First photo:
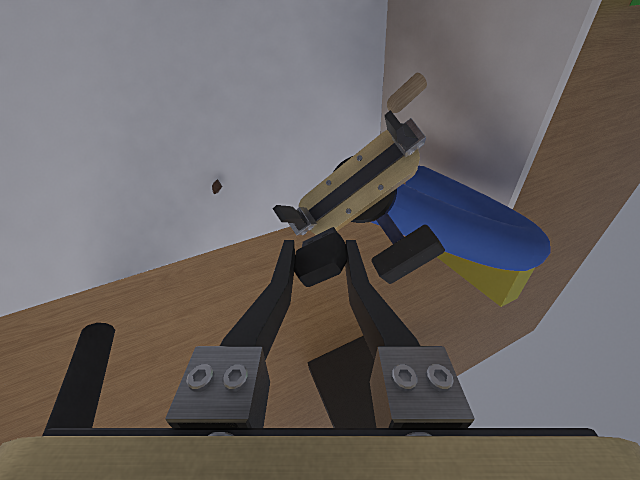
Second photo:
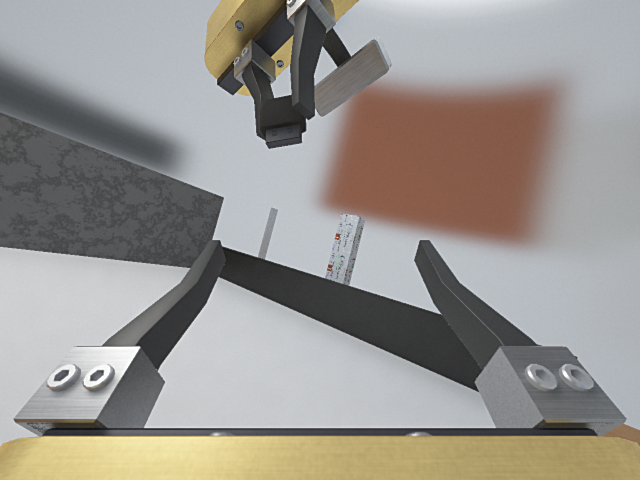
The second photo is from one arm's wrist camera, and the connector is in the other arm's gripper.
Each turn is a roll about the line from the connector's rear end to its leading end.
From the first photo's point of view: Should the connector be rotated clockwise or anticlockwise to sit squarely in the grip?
Clockwise

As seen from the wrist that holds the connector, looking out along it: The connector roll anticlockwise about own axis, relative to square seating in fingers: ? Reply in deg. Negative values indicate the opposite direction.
30.4

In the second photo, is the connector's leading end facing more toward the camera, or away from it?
Toward
